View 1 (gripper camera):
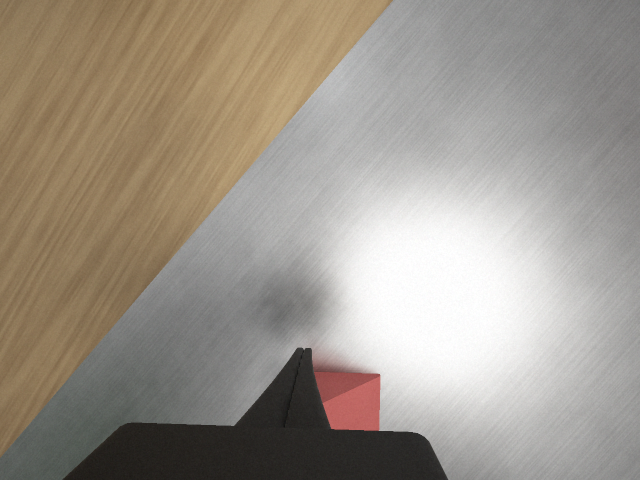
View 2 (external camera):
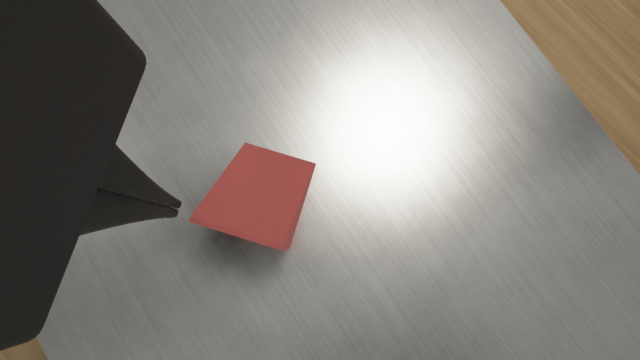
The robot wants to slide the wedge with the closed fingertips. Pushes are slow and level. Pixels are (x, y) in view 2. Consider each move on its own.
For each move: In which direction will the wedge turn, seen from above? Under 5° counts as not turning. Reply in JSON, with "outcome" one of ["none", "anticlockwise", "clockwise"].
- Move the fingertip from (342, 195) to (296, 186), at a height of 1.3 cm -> {"outcome": "anticlockwise"}
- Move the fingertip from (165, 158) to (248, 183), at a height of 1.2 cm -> {"outcome": "clockwise"}
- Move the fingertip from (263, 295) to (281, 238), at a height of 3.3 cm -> {"outcome": "anticlockwise"}
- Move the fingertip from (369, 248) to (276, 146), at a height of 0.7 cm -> {"outcome": "anticlockwise"}
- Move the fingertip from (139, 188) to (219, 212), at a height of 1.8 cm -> {"outcome": "anticlockwise"}
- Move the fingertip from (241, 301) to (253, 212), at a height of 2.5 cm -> {"outcome": "none"}
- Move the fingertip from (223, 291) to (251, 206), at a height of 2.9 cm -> {"outcome": "none"}
